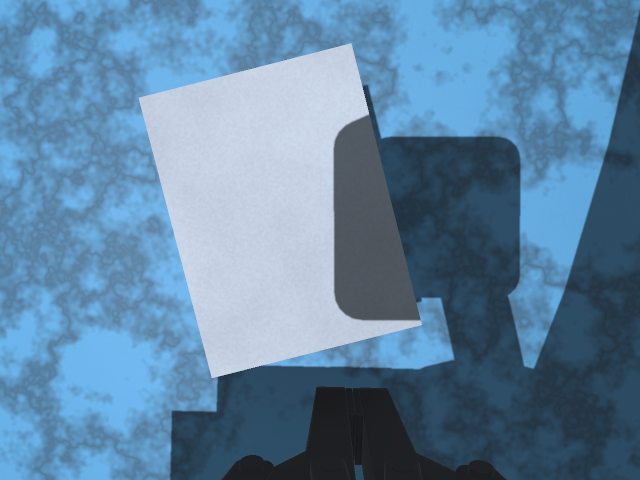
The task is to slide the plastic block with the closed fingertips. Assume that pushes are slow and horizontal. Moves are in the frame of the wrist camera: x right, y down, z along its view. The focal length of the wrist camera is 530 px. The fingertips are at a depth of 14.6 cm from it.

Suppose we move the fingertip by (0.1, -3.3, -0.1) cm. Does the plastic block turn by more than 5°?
Yes.

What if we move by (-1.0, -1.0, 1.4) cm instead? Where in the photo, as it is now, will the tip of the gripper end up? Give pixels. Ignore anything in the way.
(314, 362)

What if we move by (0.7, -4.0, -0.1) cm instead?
(375, 266)

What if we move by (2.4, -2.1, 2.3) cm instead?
(422, 321)
